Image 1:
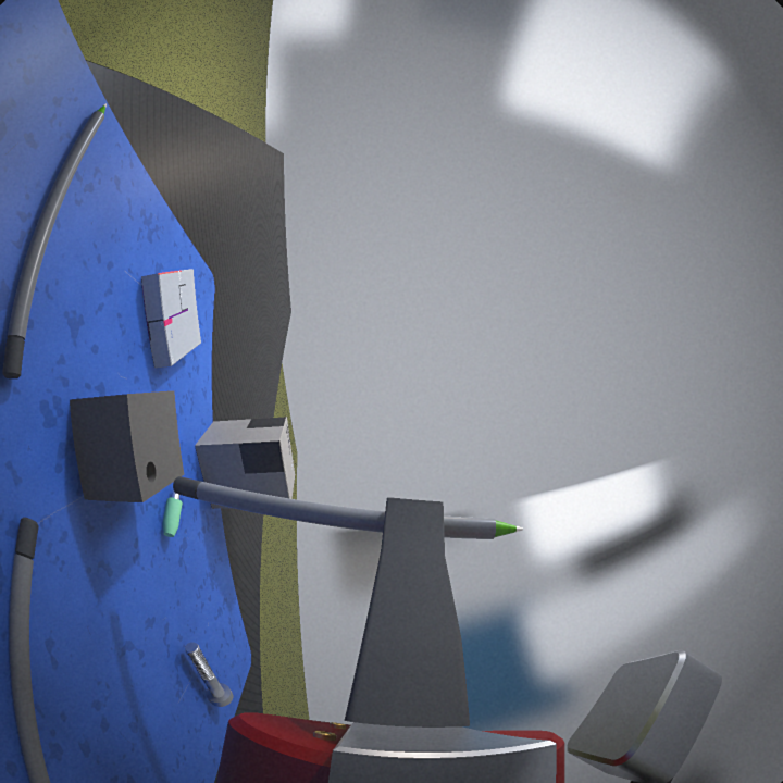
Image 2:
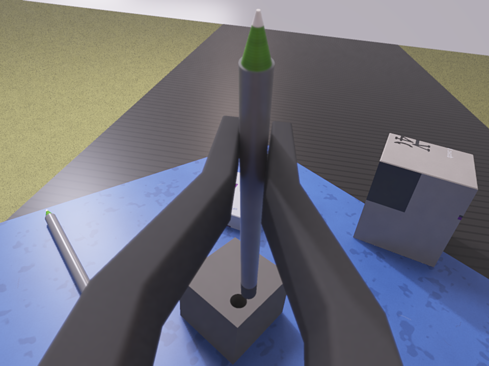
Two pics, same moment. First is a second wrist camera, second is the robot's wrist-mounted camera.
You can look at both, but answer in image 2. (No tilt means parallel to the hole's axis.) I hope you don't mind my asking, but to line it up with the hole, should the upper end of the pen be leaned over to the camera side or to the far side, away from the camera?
Far side

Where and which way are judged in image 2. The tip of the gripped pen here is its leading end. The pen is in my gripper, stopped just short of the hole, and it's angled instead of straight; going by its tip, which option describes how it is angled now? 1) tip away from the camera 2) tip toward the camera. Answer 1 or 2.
1

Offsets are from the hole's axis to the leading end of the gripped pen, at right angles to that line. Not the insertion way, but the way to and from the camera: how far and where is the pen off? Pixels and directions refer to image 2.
3.4 mm too close to the camera

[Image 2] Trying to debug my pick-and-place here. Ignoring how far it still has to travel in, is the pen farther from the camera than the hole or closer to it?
Closer

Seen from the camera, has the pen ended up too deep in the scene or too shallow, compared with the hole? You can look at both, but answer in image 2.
Too shallow

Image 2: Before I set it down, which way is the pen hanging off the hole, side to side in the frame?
Right

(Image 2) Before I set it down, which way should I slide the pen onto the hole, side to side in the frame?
Left

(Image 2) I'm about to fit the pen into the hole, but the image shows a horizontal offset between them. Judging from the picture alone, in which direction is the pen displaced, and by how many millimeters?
Right, 4.5 mm.

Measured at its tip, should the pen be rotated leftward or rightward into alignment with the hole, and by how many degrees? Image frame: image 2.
Leftward, 3°

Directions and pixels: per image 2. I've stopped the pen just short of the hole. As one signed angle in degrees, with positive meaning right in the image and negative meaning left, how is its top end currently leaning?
-3°

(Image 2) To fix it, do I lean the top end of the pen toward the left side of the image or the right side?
Right side
